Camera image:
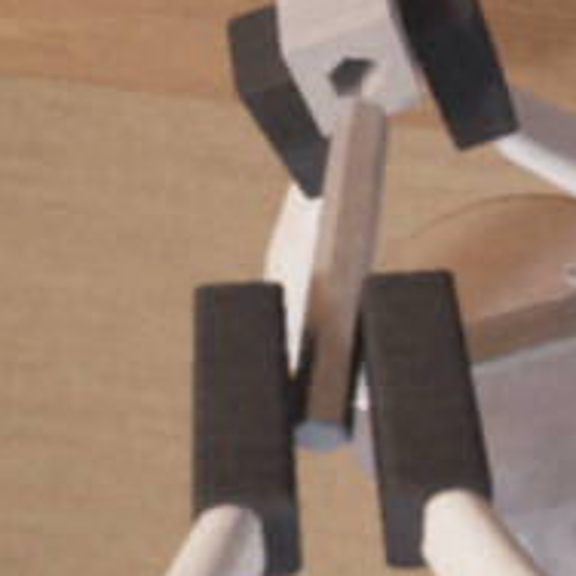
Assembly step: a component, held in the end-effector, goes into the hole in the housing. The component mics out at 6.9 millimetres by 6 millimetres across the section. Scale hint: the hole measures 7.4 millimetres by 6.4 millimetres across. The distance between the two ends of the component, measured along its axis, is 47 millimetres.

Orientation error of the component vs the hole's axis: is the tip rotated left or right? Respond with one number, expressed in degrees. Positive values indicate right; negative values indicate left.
+11
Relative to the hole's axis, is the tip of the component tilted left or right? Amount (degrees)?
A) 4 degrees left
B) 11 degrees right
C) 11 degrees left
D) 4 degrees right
B
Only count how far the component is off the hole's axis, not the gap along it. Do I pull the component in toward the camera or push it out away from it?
Pull it in toward the camera, 1.5 mm.
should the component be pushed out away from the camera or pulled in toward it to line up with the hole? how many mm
pulled in toward the camera, 1.5 mm
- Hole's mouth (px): (355, 78)
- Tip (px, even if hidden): (363, 117)
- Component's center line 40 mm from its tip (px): (326, 380)
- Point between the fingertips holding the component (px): (324, 318)
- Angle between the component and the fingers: 11 degrees
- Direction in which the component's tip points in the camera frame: [0.12, -0.78, 0.62]
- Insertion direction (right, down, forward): [-0.08, -0.76, 0.65]
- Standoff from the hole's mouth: 5.6 mm
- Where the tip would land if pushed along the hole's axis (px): (358, 87)
